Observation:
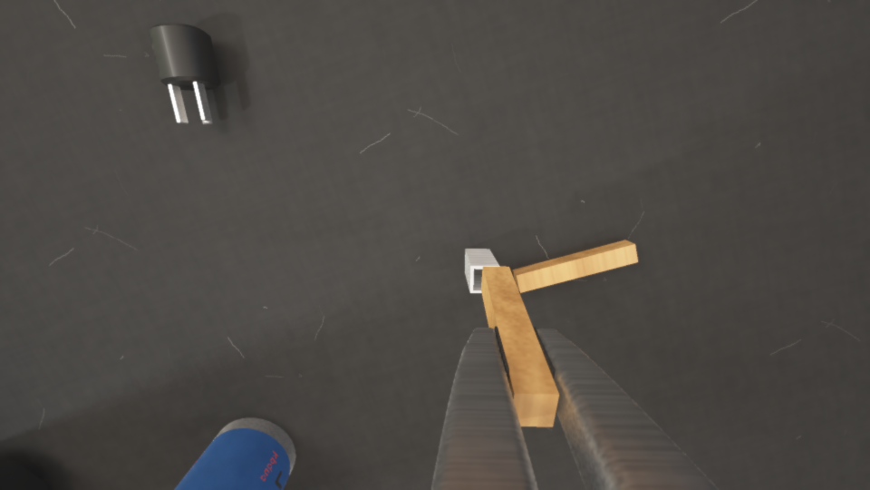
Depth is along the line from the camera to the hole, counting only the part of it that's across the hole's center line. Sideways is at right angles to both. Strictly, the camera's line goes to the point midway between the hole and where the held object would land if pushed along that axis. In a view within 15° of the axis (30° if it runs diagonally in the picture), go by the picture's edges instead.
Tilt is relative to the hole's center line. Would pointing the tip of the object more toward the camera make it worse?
Yes
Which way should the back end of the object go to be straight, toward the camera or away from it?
Toward the camera, by 9°.
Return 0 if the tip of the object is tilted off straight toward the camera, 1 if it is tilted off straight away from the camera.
0
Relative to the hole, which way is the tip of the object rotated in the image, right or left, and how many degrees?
Right, 5 degrees
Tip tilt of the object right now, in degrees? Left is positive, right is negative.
-5°
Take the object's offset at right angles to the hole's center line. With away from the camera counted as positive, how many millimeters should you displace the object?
10 mm
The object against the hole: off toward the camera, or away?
toward the camera
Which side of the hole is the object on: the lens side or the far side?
the lens side
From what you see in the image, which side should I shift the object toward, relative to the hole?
The left
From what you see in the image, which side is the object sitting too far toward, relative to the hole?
The right
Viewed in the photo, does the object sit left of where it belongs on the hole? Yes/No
No
